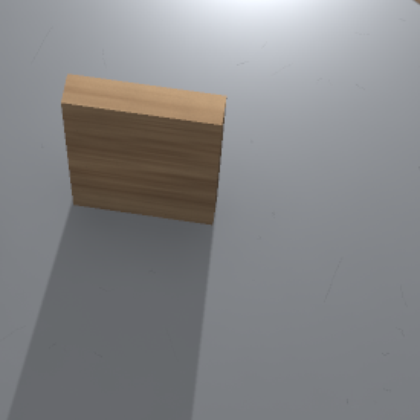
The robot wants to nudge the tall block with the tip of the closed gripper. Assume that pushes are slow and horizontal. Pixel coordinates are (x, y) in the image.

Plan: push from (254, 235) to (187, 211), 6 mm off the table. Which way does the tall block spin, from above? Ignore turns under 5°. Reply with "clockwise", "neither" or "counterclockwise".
neither
